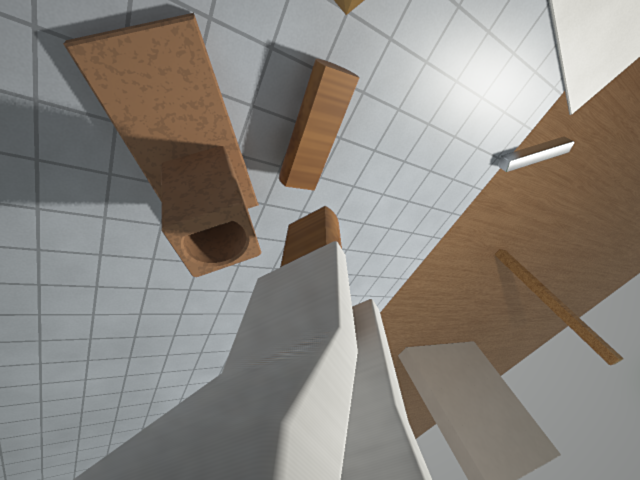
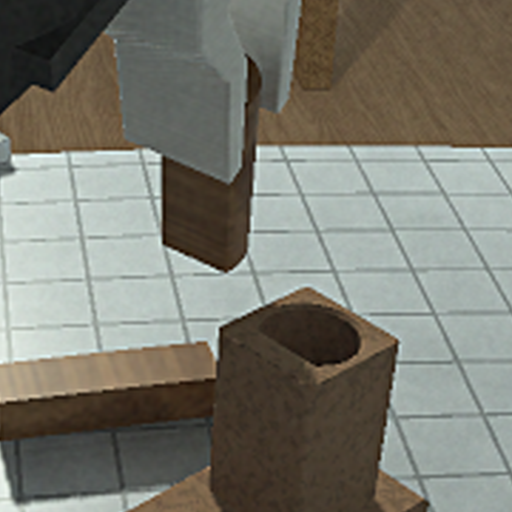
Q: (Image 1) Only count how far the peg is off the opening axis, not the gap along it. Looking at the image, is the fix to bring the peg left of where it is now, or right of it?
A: The fix is to bring it left.
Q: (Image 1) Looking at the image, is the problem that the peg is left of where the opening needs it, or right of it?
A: It's right of it.
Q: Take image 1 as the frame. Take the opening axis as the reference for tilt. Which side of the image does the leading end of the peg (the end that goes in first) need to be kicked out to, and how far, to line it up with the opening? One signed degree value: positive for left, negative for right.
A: 17.0°
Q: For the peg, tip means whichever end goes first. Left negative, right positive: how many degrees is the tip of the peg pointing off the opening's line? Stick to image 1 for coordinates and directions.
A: 17.0°
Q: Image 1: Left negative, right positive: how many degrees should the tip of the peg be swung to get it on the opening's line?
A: -17.0°
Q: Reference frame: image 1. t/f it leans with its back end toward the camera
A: true
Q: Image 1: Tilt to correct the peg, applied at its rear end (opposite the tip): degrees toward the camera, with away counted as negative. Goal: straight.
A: -18.5°
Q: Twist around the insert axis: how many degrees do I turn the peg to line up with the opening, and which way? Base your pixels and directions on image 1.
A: 19.4°, clockwise
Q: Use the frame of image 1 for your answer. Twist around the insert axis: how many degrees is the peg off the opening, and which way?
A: 19.4°, counterclockwise
